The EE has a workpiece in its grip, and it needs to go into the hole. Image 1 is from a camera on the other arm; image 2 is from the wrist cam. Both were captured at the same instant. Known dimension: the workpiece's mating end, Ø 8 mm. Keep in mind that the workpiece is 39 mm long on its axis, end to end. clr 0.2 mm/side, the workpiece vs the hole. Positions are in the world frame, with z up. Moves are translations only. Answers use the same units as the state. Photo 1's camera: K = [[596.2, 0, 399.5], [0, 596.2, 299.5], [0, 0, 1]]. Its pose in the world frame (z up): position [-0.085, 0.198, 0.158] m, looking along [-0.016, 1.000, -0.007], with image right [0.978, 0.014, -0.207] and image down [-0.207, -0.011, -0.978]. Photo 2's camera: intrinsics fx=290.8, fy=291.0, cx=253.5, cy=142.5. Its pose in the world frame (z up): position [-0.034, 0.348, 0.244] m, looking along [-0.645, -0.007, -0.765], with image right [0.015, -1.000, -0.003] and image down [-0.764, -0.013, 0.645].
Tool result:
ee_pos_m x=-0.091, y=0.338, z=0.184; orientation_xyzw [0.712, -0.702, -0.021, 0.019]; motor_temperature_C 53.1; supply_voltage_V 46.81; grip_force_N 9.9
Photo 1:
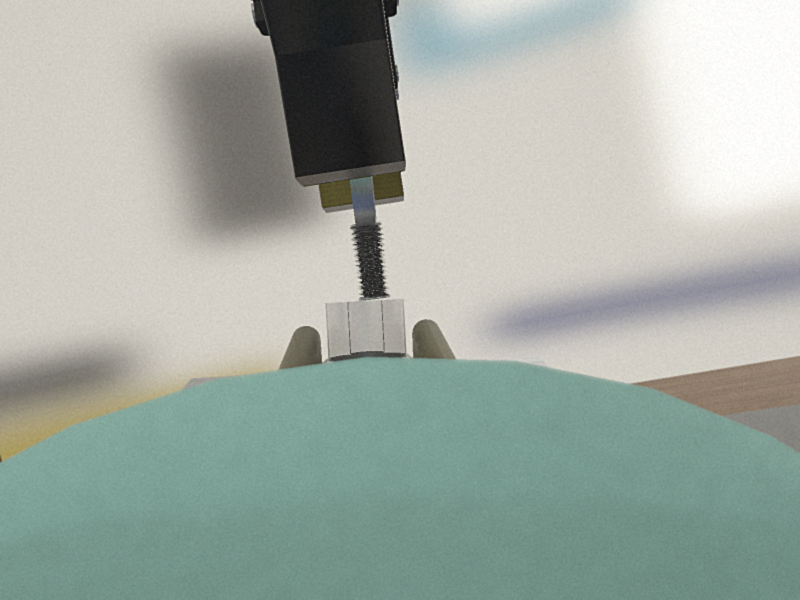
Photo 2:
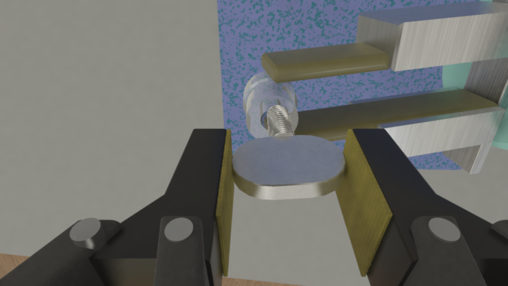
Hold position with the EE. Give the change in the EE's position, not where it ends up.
x=0.000, y=0.000, z=0.000
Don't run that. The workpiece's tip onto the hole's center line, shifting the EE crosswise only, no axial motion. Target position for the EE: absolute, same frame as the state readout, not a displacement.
x=-0.094, y=0.340, z=0.184
